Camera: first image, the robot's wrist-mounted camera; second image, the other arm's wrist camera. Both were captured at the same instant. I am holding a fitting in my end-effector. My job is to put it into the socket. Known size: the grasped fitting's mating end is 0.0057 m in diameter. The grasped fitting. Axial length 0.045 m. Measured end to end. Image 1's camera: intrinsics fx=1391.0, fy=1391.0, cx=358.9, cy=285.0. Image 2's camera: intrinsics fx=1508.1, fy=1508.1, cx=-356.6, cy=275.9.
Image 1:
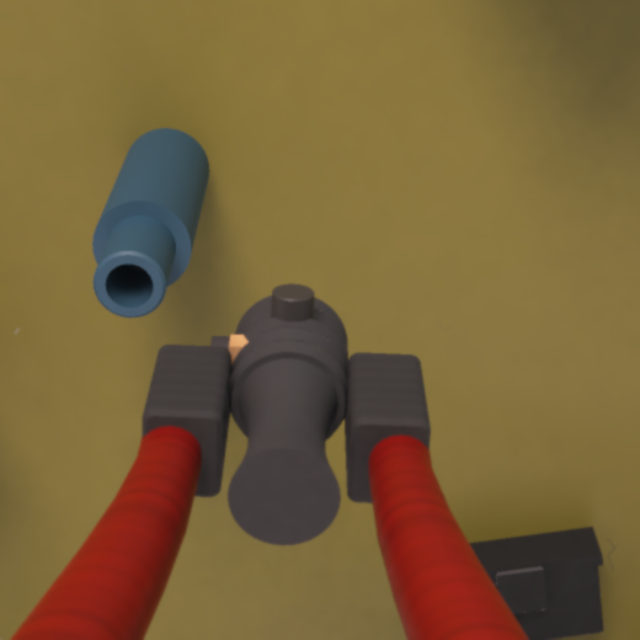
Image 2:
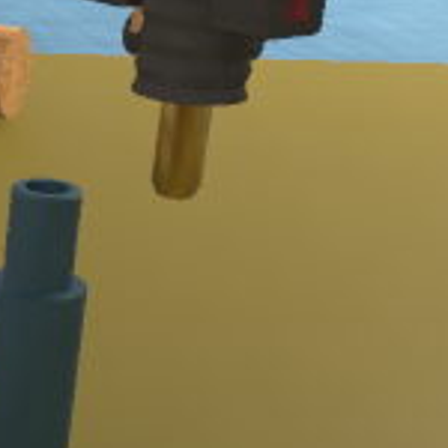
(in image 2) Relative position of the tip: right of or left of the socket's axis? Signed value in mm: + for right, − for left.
15

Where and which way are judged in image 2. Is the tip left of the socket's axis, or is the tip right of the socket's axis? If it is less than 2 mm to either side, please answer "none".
right

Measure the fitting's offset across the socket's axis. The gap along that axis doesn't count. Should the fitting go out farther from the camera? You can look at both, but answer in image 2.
Yes
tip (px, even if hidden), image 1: [292, 301]
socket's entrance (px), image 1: [129, 285]
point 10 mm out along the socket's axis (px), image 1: [118, 318]
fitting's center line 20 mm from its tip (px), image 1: [289, 374]
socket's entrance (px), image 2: [47, 187]
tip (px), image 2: [174, 194]
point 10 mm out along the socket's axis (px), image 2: [55, 112]
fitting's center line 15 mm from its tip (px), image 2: [191, 69]
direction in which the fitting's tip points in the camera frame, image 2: [-0.01, 0.93, 0.36]
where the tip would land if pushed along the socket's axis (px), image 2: [169, 232]
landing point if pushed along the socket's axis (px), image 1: [293, 285]
